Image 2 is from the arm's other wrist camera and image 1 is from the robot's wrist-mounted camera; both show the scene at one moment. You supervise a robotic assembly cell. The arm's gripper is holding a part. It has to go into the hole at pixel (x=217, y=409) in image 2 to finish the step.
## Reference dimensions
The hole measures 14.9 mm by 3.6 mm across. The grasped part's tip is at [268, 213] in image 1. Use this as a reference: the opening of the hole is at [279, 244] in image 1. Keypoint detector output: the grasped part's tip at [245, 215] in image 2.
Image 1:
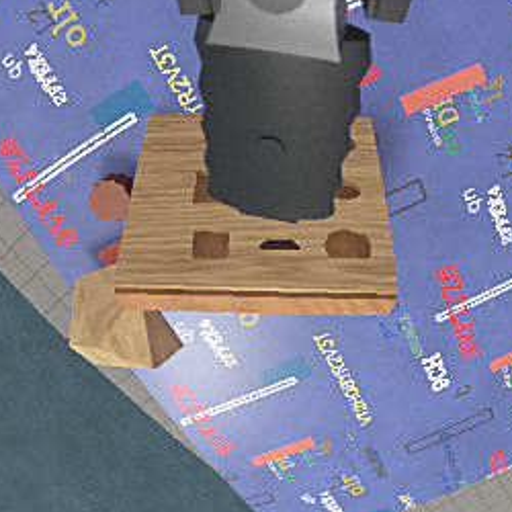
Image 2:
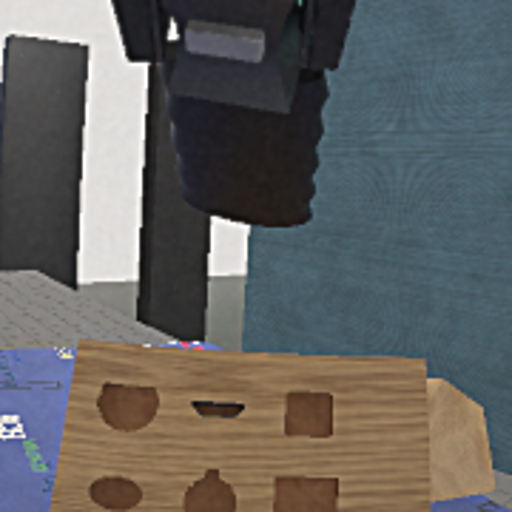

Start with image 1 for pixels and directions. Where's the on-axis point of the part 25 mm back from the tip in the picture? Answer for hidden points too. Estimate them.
[274, 137]
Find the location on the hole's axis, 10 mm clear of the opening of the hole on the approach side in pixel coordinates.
[281, 230]
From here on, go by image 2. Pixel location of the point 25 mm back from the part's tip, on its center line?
[244, 152]
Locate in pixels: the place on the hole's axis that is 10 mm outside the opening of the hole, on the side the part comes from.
[217, 400]
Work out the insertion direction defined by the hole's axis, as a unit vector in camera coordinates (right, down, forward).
[0.03, 0.59, 0.81]
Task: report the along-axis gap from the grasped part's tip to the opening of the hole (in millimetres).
61
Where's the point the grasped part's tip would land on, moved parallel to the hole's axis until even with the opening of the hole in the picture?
[241, 319]
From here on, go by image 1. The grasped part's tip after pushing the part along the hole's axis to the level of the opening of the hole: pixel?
[265, 314]
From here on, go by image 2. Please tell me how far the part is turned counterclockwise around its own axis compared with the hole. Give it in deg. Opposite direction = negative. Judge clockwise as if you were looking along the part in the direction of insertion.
-11
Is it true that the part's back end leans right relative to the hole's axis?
No
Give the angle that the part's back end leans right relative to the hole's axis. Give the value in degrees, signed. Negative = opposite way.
-2
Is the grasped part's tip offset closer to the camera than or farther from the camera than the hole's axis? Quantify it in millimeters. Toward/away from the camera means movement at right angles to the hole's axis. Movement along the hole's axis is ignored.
29 mm farther
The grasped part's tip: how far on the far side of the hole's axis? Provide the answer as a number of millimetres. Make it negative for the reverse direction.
29
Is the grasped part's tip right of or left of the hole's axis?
Right
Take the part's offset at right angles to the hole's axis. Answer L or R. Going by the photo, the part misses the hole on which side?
R
